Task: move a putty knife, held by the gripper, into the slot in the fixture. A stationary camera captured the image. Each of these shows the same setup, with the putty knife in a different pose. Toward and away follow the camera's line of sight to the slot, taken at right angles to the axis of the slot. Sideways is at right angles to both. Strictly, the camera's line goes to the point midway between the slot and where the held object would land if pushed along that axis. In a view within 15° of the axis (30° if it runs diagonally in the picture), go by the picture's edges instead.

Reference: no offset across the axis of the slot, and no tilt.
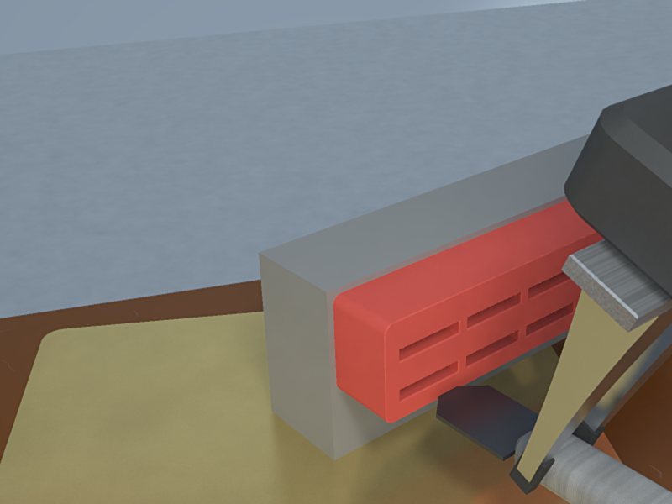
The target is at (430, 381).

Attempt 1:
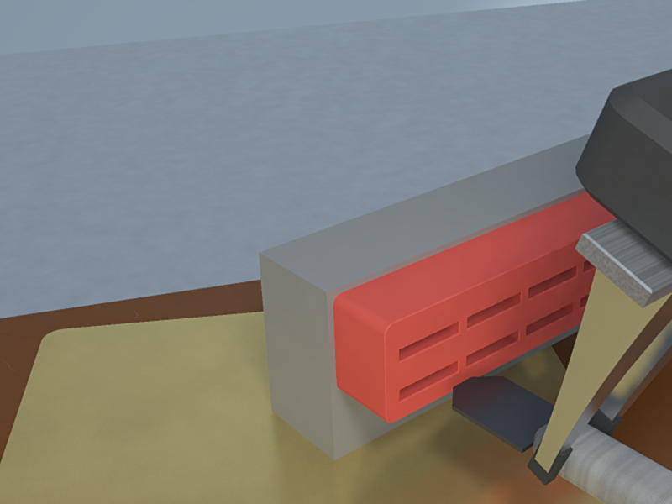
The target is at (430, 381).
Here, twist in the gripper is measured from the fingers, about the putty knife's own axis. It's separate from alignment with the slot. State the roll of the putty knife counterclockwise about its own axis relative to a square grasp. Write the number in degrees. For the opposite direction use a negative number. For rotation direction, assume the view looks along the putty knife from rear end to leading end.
0

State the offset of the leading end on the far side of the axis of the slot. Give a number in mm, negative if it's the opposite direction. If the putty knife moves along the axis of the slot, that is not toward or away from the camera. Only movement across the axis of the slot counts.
+0.7

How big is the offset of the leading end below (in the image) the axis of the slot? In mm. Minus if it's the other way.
-5.7

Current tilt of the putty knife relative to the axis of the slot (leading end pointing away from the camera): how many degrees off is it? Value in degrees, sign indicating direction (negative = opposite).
-2
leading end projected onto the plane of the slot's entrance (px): (438, 369)
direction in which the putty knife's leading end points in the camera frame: [-0.64, -0.34, 0.69]

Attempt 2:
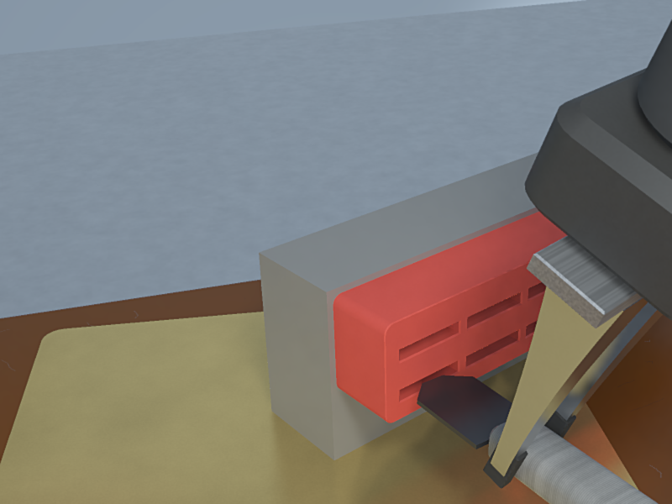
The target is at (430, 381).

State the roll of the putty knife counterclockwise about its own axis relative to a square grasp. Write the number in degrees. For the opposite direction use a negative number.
-4

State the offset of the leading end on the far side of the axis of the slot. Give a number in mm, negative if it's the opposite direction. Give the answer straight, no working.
-2.7

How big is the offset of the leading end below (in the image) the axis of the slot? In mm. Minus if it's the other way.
-0.7

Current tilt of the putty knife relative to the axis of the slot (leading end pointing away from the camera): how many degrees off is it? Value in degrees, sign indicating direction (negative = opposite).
+3
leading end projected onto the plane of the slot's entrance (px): (427, 377)
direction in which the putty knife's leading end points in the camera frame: [-0.56, -0.36, 0.75]

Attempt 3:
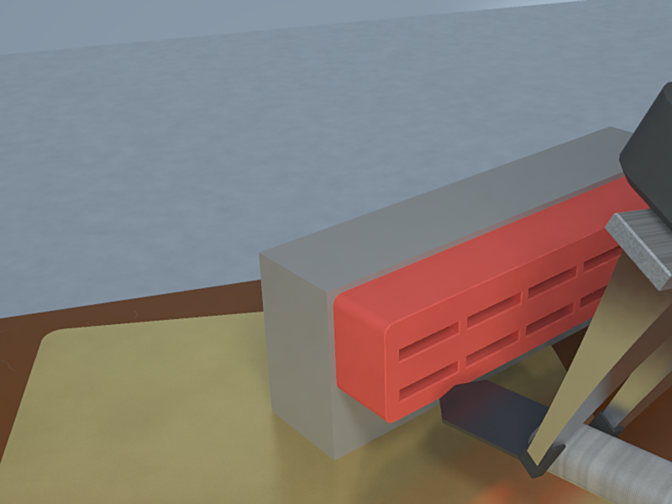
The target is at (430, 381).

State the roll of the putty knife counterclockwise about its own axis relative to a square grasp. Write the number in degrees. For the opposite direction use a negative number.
+15

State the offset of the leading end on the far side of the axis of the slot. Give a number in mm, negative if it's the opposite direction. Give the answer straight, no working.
0.0

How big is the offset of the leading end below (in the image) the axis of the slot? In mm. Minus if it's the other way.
+0.3

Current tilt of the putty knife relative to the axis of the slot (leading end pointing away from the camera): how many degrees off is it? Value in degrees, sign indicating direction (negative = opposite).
-6
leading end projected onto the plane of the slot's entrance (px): (429, 381)
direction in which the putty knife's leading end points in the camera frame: [-0.73, -0.28, 0.62]

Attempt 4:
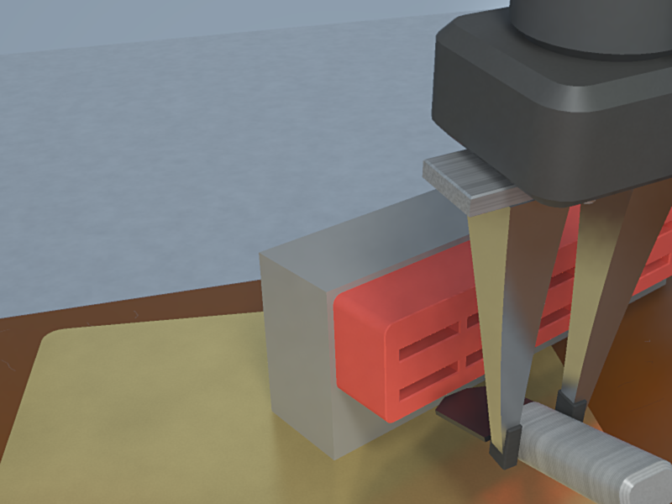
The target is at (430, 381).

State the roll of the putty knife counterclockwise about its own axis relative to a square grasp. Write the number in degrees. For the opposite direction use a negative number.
+2

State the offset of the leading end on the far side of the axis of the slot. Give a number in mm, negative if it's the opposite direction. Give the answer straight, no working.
+2.0

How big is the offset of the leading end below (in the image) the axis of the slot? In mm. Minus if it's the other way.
-1.0

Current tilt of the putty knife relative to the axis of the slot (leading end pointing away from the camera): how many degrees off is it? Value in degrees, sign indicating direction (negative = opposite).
+20
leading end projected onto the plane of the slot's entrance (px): (434, 380)
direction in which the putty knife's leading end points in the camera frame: [-0.41, -0.13, 0.91]

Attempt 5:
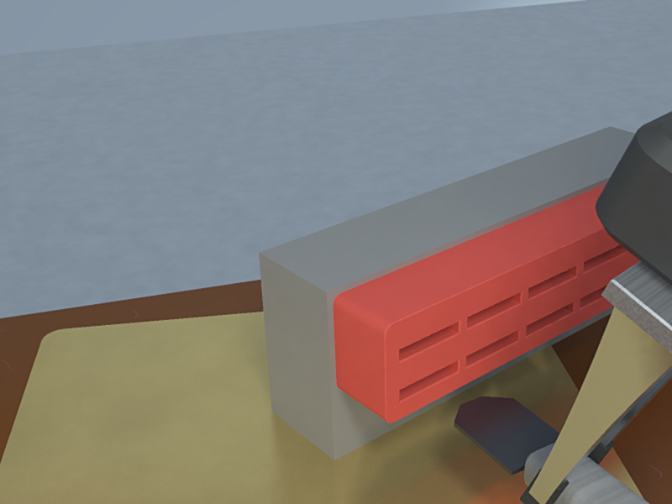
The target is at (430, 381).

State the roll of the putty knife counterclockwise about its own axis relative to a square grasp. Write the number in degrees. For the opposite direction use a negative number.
0

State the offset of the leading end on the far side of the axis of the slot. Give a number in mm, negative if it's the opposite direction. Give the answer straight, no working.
+5.9

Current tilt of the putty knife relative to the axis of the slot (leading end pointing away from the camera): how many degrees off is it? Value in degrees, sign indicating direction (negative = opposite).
+6
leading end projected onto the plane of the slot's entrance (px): (440, 382)
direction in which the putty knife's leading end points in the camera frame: [-0.49, -0.36, 0.79]

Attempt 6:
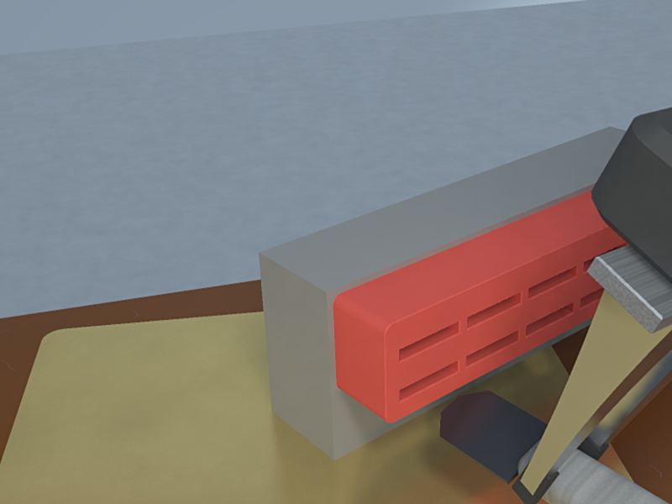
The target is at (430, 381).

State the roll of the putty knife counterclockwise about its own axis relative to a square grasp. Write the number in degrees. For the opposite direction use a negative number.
+22

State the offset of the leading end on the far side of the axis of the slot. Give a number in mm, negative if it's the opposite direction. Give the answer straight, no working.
+3.6

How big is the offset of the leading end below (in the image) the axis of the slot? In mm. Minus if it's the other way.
+3.8

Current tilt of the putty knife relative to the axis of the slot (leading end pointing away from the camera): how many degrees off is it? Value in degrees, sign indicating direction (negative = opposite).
-2
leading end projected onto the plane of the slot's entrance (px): (430, 392)
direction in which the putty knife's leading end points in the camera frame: [-0.63, -0.34, 0.70]

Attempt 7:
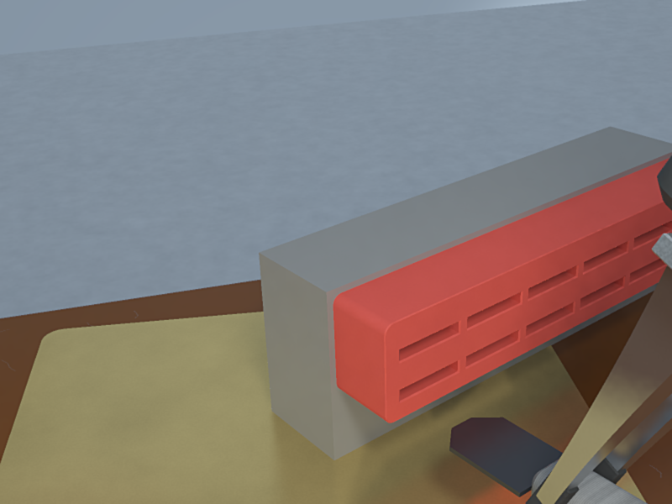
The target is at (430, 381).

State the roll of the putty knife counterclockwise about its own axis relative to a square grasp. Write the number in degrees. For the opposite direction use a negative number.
+13

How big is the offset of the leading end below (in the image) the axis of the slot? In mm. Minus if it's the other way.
+7.5

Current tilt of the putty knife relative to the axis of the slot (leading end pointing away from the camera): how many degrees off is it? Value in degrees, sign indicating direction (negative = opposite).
0
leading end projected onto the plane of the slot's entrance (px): (420, 397)
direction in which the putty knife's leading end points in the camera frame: [-0.62, -0.32, 0.72]
